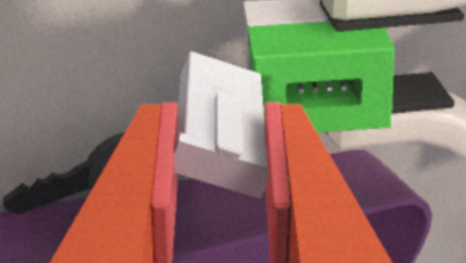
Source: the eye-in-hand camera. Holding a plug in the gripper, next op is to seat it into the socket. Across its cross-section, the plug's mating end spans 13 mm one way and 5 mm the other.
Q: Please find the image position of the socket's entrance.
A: (324, 94)
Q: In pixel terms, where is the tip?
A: (220, 73)
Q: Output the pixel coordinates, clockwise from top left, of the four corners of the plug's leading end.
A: (190, 50), (261, 73), (250, 96), (180, 74)
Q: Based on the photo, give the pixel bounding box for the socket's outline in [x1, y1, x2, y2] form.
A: [285, 78, 362, 109]
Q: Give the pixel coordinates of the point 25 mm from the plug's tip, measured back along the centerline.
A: (220, 159)
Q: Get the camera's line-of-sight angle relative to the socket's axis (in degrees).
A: 32 deg
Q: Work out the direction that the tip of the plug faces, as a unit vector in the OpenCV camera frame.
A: [0.00, -0.47, 0.88]
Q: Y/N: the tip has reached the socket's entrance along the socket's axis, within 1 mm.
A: yes
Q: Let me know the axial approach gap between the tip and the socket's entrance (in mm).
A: 1 mm
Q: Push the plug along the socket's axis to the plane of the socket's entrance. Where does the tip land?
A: (220, 71)
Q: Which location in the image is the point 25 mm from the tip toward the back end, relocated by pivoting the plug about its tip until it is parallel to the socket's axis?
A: (229, 156)
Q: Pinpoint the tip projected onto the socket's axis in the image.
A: (324, 96)
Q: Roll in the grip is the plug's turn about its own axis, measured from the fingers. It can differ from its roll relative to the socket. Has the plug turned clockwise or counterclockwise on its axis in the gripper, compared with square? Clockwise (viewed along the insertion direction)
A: clockwise
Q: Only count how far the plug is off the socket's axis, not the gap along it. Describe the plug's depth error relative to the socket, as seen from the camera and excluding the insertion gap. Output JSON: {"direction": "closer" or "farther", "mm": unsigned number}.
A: {"direction": "closer", "mm": 8}
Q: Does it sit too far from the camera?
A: No.
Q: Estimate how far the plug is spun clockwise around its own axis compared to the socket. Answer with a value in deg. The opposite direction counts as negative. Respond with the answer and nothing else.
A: 23
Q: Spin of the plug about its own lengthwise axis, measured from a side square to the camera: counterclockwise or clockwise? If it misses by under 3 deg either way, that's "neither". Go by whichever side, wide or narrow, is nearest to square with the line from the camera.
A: clockwise
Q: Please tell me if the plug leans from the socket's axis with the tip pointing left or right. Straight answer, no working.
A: right
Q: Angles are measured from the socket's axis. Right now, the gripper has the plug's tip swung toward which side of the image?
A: Right
